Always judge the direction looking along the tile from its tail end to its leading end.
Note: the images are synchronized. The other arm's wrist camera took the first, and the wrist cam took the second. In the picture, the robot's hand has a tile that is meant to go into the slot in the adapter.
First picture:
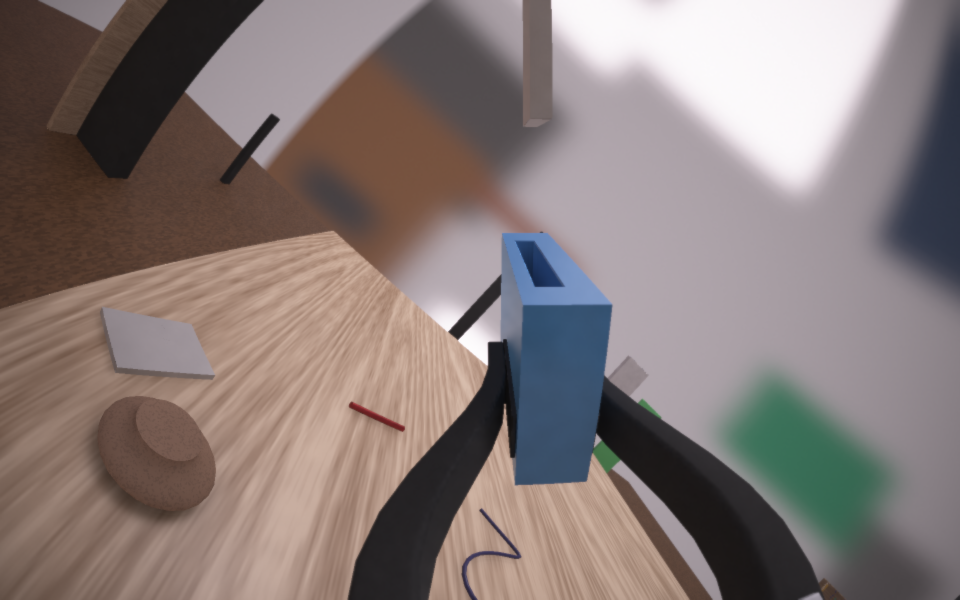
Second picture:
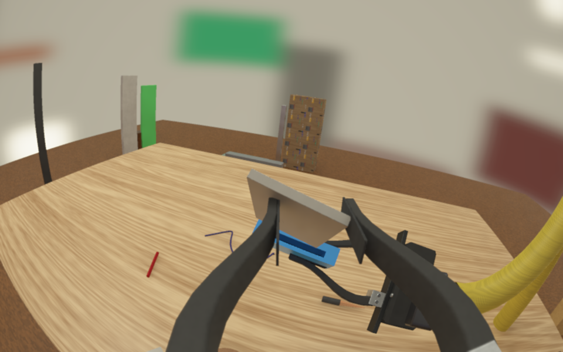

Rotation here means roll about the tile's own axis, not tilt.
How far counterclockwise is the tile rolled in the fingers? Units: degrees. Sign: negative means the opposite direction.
-26.1
